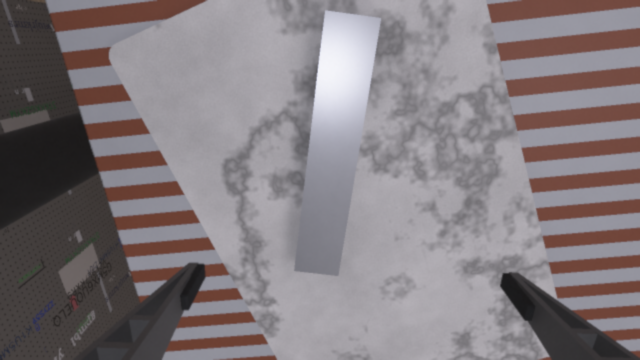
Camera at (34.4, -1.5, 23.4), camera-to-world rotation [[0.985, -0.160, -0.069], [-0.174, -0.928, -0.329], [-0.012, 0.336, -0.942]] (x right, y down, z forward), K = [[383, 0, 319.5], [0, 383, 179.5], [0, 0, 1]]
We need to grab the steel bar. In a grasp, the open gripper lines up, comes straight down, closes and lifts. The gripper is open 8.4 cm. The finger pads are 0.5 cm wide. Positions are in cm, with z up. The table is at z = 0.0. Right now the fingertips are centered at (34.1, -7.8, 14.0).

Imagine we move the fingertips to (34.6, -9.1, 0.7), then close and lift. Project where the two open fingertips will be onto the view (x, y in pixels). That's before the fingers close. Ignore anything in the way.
(282, 168) and (416, 172)

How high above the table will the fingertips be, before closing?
0.7 cm

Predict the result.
It's held firmly, and lifts cleanly.

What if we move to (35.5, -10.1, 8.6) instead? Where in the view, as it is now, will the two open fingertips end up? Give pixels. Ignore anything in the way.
(286, 243) and (479, 249)

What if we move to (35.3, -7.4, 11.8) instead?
(254, 219) and (506, 226)

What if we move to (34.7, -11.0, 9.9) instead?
(269, 280) and (472, 286)

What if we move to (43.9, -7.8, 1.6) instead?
(434, 124) and (582, 129)

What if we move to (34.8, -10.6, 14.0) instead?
(250, 345) and (522, 354)

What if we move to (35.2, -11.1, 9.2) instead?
(282, 270) and (478, 276)

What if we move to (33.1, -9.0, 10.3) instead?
(216, 250) and (433, 256)
